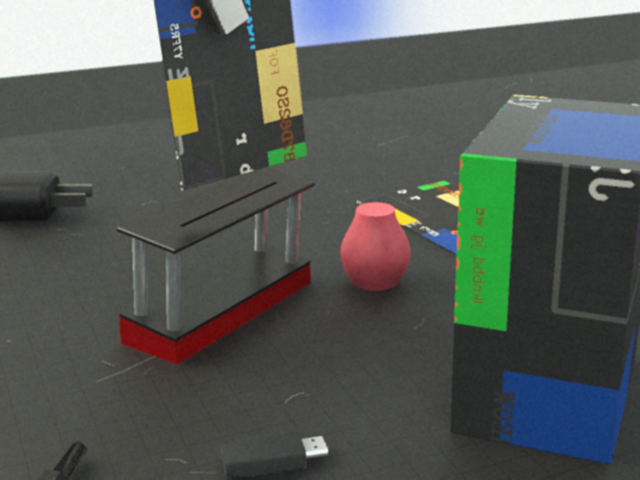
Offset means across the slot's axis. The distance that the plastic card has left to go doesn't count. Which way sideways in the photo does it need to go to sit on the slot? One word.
left

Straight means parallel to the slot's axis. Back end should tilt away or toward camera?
toward

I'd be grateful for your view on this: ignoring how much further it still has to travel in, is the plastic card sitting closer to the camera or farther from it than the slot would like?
farther

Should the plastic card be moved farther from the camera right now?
No

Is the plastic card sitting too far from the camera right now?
Yes

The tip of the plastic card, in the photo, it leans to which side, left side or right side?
right

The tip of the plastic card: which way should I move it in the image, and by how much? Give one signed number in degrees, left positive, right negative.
8°
